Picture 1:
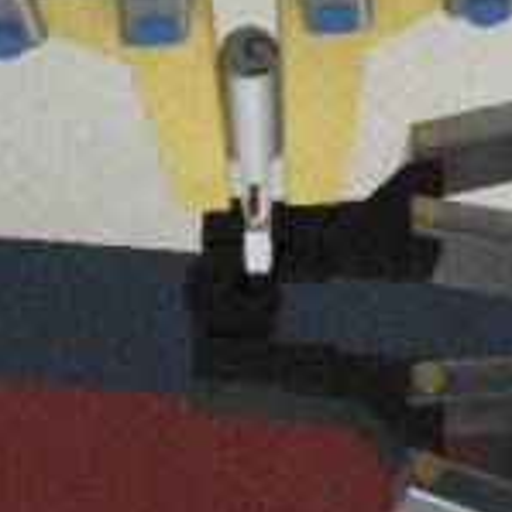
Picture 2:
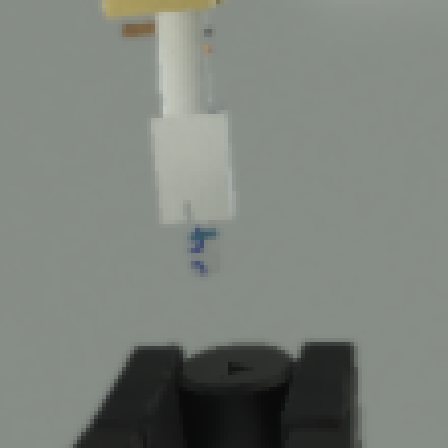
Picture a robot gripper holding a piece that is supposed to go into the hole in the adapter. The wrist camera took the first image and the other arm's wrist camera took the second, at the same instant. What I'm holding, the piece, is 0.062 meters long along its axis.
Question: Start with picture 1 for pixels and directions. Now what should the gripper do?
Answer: Roll the piece 2° counterclockwise, as seen from its rear end. Shift the piece 3.2 mm left and 2.5 mm away from the camera. Then guide it straight in.
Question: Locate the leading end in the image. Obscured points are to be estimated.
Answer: (259, 262)
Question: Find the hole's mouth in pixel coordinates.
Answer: (242, 287)
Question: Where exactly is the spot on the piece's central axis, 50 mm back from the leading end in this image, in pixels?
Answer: (251, 104)
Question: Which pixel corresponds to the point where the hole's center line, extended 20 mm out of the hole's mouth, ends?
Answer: (237, 238)
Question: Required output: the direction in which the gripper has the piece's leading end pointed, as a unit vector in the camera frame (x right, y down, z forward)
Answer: [0.08, 0.35, 0.93]
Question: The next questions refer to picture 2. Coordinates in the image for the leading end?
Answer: (204, 273)
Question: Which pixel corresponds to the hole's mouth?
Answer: (234, 368)
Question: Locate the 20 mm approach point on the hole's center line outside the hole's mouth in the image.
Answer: (221, 236)
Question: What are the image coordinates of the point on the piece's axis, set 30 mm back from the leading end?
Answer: (183, 53)
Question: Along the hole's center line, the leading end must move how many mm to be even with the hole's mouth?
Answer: 15.8 mm
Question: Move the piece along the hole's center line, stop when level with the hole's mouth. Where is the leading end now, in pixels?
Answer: (216, 378)
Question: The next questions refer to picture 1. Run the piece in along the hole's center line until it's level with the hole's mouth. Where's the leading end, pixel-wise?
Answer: (262, 299)
